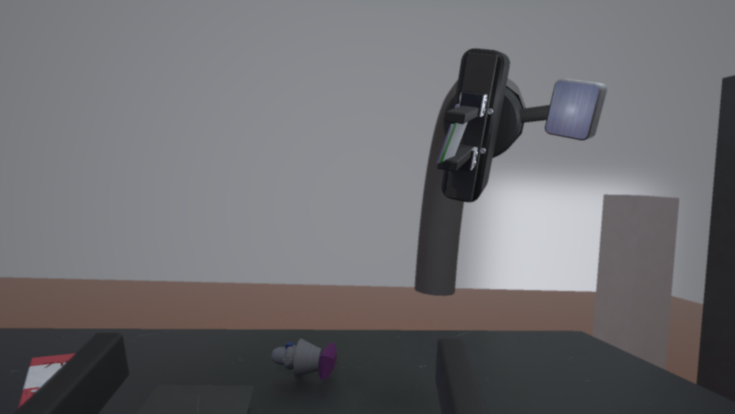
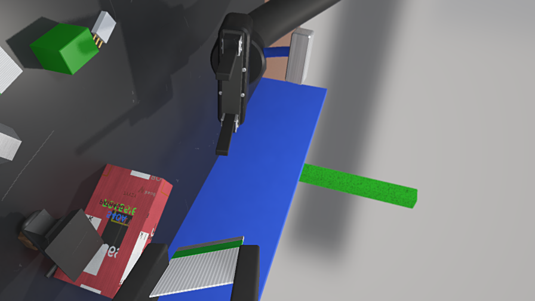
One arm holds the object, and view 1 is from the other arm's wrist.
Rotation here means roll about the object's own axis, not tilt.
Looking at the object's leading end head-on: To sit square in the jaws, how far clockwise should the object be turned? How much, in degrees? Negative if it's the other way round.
-11.8

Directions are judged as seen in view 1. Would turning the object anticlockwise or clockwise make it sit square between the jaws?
anticlockwise

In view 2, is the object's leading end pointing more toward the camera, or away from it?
away

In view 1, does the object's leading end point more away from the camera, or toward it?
toward
